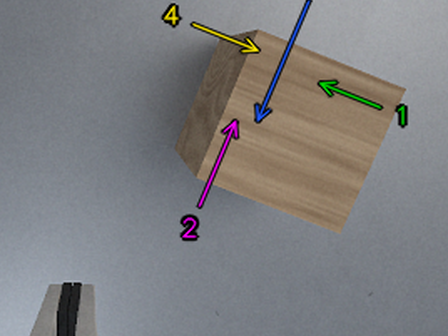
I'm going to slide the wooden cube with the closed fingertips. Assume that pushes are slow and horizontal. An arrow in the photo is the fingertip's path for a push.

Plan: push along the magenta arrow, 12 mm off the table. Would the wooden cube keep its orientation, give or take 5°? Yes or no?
No
